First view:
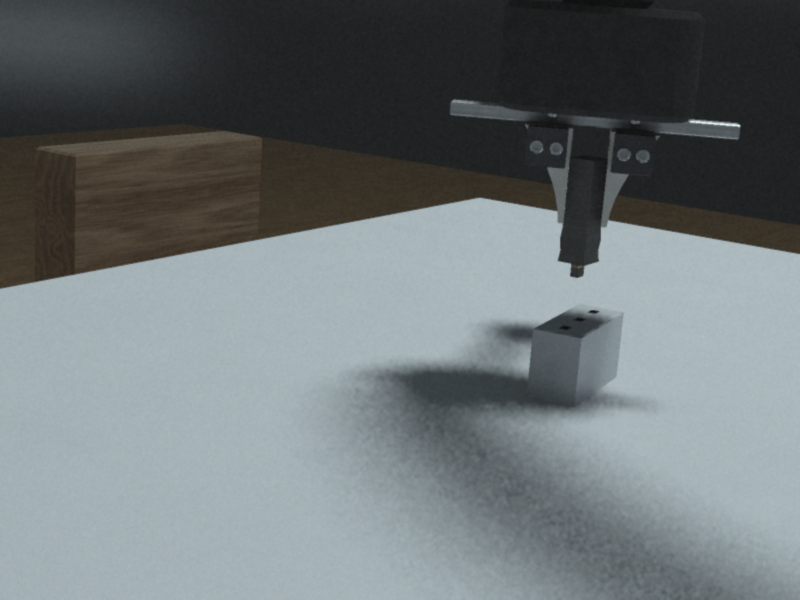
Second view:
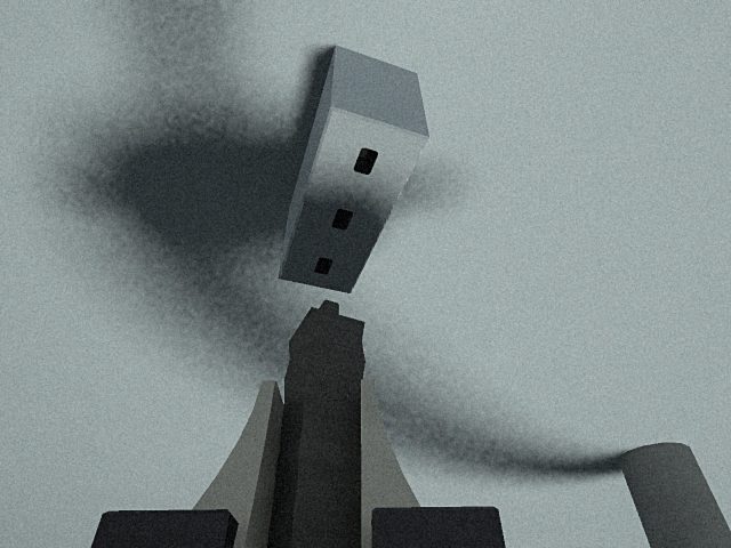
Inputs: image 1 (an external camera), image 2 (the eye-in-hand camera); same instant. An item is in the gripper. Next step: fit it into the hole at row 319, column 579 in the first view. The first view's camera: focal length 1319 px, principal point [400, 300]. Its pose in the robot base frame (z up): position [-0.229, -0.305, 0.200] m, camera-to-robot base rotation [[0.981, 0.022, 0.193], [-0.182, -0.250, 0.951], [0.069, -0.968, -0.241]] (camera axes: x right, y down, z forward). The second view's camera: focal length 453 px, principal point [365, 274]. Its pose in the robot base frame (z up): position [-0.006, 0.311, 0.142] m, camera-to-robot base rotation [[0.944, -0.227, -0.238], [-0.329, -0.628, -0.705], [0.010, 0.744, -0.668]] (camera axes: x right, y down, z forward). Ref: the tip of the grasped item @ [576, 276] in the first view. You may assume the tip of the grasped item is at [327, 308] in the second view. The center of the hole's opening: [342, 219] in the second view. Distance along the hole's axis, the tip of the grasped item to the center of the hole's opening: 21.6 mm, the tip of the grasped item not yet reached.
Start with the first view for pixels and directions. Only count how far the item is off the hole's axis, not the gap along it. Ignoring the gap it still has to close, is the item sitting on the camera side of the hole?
Yes
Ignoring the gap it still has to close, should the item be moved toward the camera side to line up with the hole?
No
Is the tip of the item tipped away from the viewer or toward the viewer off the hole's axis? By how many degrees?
0 degrees
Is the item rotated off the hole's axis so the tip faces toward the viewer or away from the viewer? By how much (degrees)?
0 degrees
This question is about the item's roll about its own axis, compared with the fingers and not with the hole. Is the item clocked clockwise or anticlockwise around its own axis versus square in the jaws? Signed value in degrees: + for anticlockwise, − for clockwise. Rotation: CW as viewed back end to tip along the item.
-26
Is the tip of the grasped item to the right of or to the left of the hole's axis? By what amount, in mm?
left, 3 mm
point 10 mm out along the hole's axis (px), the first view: [582, 297]
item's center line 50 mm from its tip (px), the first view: [588, 162]
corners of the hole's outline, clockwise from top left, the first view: [572, 320], [578, 317], [586, 318], [581, 321]
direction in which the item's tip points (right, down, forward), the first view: [-0.07, 0.97, 0.24]
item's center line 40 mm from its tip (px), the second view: [316, 486]
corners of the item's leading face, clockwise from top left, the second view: [324, 298], [340, 303], [329, 318], [314, 313]
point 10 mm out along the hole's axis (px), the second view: [341, 247]
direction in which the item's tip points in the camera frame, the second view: [-0.01, -0.74, 0.67]
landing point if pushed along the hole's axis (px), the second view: [331, 245]
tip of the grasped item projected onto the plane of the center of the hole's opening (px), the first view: [571, 323]
